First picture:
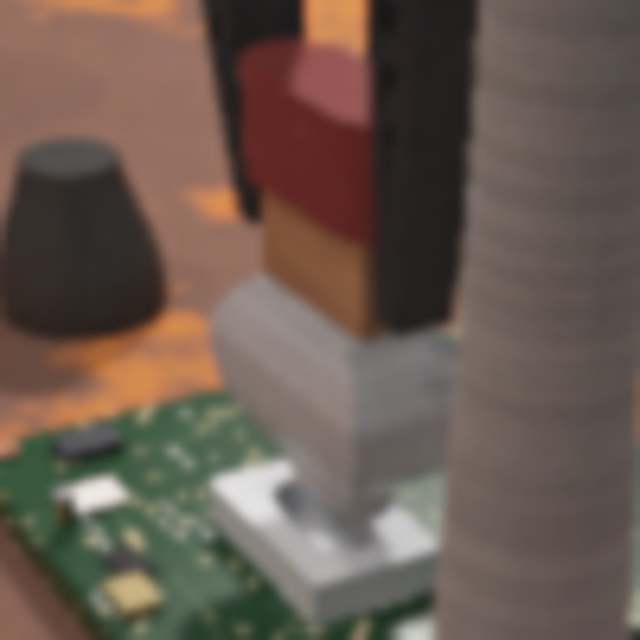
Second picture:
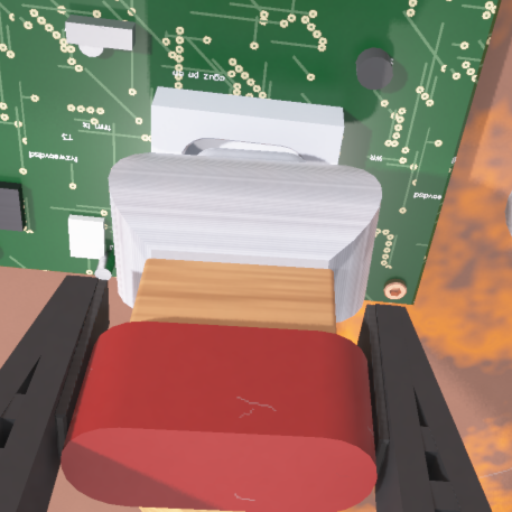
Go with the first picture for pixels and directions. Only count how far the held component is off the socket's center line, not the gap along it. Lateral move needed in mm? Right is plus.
-2.7 mm
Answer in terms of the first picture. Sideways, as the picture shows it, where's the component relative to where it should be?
Too far right
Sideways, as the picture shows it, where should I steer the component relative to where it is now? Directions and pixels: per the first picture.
Further left
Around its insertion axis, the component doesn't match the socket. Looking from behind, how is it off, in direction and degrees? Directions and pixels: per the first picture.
Counter-clockwise by 3°
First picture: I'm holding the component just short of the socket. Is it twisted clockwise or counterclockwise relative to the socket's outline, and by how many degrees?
Counterclockwise, 3 degrees.
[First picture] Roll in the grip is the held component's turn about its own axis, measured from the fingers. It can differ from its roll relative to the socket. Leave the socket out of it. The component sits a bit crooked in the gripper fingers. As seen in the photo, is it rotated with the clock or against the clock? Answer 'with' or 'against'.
against
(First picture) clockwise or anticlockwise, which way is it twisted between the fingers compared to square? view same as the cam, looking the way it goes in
anticlockwise
